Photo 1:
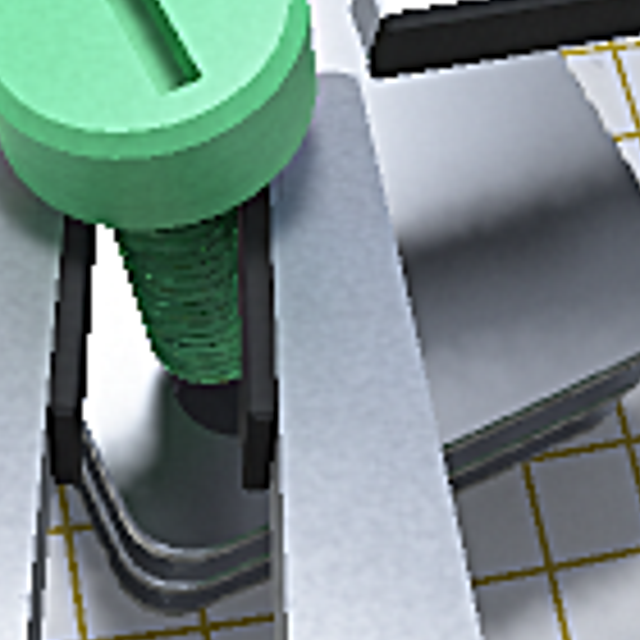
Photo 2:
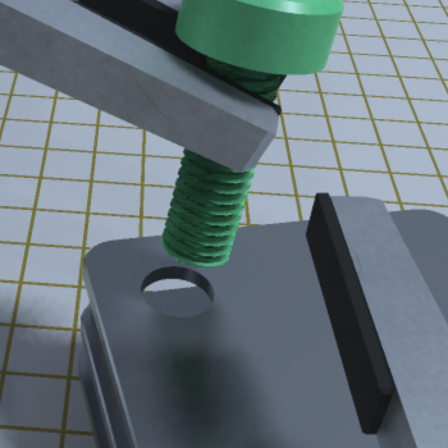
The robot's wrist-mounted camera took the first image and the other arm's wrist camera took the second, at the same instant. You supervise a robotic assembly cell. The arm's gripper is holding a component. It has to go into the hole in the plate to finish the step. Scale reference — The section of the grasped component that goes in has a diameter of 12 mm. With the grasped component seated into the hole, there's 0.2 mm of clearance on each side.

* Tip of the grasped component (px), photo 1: (211, 326)
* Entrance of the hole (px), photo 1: (237, 373)
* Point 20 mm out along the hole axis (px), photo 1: (259, 290)
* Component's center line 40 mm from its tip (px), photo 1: (147, 58)
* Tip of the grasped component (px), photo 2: (194, 249)
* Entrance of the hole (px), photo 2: (177, 291)
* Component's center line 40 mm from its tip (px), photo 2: (256, 21)
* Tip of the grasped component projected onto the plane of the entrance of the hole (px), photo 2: (190, 281)
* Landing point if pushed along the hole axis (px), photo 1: (205, 354)
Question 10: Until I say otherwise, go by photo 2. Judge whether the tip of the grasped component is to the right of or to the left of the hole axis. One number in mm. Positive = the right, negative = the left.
1.9
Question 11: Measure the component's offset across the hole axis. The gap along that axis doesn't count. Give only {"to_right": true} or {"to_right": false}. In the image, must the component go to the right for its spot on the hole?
{"to_right": false}
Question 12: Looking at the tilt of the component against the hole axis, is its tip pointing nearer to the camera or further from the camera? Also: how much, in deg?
Nearer, 10°
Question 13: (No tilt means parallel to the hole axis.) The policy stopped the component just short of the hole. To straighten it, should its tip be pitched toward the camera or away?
Its tip should be pitched away from the camera.
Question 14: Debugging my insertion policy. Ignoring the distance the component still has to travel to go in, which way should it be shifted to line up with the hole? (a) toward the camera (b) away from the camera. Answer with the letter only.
a
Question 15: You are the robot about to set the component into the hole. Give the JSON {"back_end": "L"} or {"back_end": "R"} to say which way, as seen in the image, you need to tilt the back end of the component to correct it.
{"back_end": "L"}
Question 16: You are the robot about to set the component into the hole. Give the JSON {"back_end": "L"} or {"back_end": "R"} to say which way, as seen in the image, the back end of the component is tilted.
{"back_end": "R"}
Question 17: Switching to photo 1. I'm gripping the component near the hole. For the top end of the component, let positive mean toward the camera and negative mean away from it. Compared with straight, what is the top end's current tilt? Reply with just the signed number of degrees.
-3
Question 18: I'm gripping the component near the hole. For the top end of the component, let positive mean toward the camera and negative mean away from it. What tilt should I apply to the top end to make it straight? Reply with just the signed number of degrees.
3
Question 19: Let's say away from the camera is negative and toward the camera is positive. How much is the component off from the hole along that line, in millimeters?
-1.1 mm
